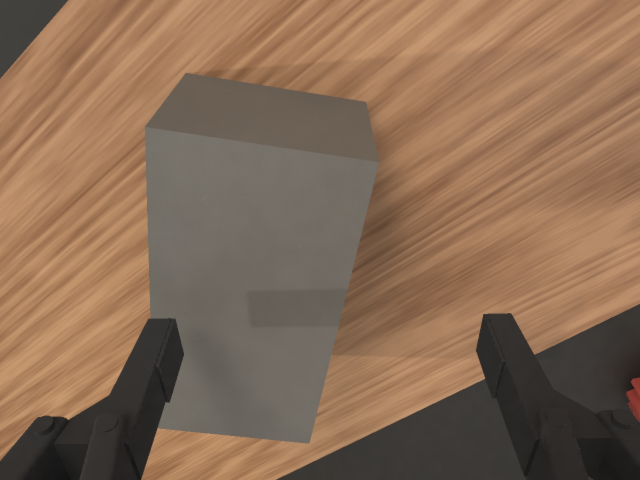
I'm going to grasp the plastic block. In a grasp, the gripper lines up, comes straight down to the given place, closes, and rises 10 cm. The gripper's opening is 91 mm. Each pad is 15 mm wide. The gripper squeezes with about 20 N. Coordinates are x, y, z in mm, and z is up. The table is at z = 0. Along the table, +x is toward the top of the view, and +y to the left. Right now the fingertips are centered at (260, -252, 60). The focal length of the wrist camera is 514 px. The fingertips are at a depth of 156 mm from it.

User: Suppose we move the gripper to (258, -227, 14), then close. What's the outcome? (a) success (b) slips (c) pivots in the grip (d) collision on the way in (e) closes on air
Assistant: a
